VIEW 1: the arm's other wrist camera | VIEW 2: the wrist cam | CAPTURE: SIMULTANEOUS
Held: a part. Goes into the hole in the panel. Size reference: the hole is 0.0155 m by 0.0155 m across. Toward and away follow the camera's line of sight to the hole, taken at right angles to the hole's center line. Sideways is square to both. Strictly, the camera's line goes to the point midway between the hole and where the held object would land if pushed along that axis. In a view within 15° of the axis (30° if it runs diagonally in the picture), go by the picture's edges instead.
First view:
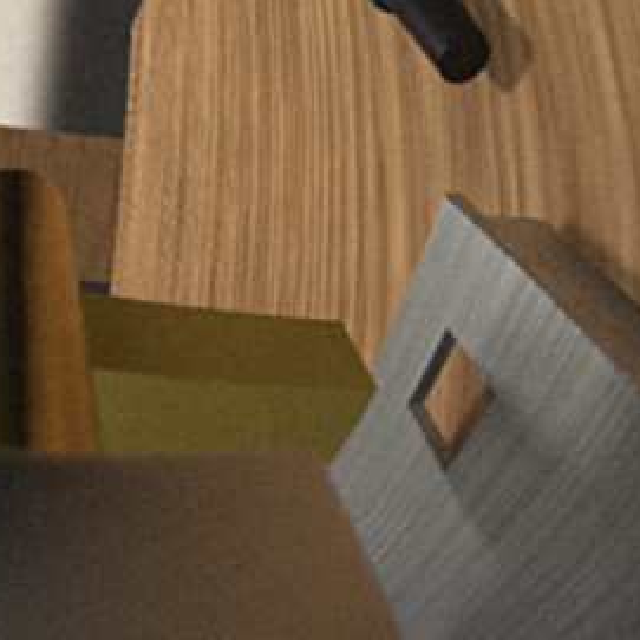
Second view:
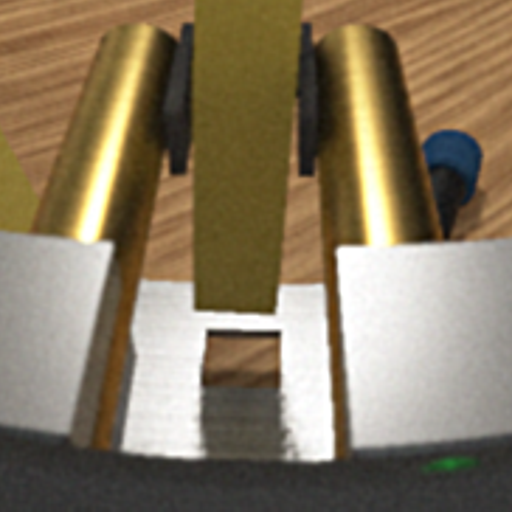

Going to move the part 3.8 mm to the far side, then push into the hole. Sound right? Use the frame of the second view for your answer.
No. That move goes the wrong way. Tilt the part's rear end 3° left, pivoting on its tip. Shift the part 3.8 mm to the near side. Then guide it straight in.
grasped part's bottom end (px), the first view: (336, 393)
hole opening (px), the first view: (447, 400)
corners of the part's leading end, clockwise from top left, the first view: (341, 320), (378, 389), (329, 466), (302, 396)
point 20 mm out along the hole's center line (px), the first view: (331, 409)
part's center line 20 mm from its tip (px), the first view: (204, 385)
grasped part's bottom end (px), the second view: (236, 285)
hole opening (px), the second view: (242, 357)
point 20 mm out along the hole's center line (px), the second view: (239, 291)
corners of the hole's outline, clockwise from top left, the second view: (205, 327), (283, 328), (283, 388), (199, 386)
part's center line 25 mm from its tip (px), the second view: (241, 184)
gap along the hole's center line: 17.5 mm
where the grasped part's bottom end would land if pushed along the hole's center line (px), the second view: (240, 342)
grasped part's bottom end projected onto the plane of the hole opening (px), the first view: (435, 387)
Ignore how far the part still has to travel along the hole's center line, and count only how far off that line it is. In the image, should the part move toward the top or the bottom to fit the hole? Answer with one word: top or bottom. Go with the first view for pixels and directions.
bottom
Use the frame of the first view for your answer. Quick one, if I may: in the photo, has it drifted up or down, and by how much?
Up, 2.1 mm
